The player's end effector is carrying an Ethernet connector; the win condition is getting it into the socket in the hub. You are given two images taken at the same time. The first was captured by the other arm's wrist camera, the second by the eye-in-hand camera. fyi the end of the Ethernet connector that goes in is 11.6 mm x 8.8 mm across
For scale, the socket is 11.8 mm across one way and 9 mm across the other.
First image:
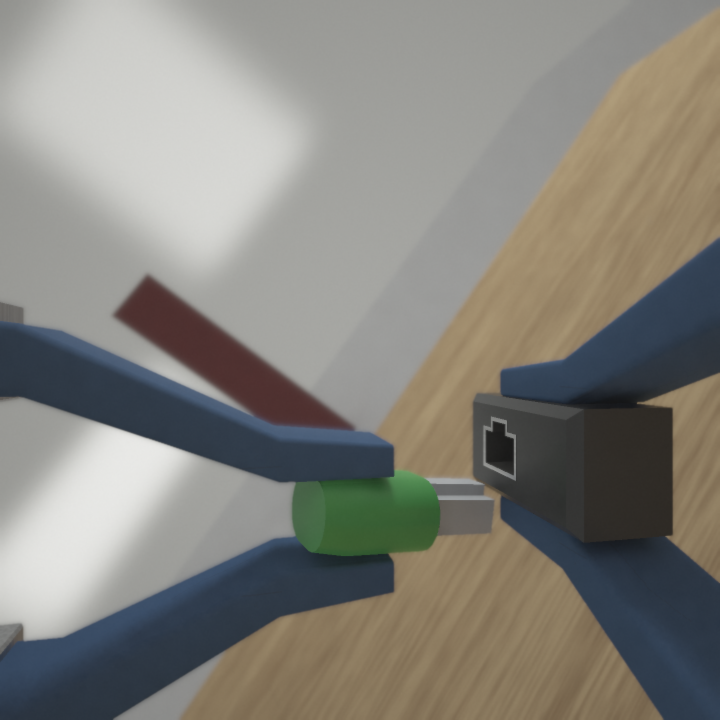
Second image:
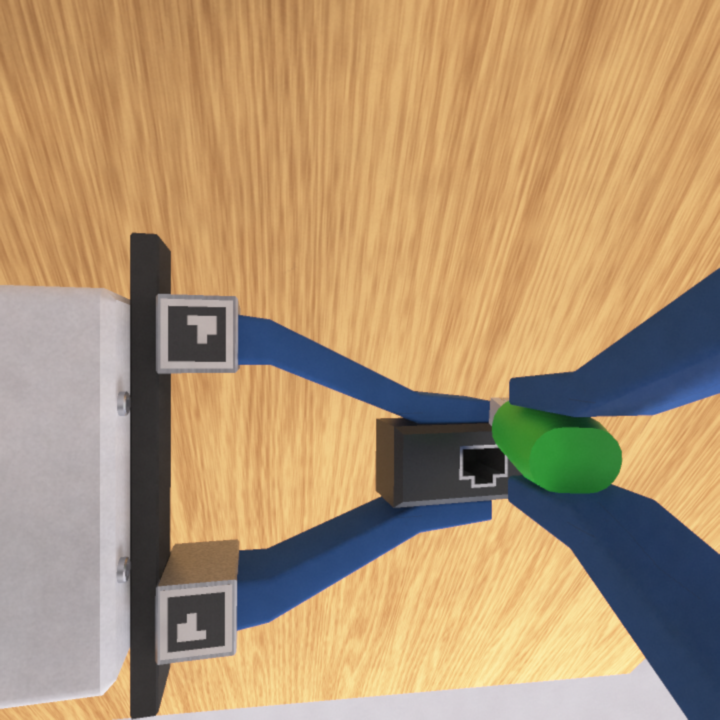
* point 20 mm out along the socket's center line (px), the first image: (399,455)
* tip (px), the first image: (474,508)
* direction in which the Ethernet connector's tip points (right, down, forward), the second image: [0.01, -0.13, 0.99]
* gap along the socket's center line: 2.0 mm
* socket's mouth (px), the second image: (483,461)
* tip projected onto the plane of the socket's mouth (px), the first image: (483,507)
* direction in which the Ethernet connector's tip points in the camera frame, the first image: [0.89, 0.12, 0.44]
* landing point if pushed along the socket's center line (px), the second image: (508,409)
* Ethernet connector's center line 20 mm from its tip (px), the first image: (391,509)
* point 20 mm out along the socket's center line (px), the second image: (531,481)
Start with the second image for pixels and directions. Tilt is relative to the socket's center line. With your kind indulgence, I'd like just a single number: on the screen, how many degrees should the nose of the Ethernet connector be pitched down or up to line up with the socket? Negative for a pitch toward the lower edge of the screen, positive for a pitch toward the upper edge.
-11°
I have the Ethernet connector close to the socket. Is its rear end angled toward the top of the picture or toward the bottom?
Bottom
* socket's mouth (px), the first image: (499,451)
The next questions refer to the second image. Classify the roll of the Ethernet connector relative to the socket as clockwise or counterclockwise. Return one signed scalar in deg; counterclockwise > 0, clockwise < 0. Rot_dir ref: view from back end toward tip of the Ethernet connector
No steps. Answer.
0
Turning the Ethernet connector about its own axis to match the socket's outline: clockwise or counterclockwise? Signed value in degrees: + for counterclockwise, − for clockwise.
0
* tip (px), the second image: (512,410)
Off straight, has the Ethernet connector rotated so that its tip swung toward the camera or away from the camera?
Away from the camera
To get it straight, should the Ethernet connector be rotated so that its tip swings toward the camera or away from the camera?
Toward the camera
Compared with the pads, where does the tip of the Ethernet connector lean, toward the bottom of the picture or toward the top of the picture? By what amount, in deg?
7 degrees up
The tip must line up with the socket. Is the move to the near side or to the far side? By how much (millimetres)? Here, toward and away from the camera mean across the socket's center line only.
2.6 mm to the near side
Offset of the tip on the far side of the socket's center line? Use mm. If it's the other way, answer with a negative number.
2.6
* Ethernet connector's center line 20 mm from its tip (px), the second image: (541,433)
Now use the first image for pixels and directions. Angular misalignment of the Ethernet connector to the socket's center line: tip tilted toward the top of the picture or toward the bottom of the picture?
down
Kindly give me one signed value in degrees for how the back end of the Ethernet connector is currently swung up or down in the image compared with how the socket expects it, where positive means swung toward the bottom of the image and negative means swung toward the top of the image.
-3°
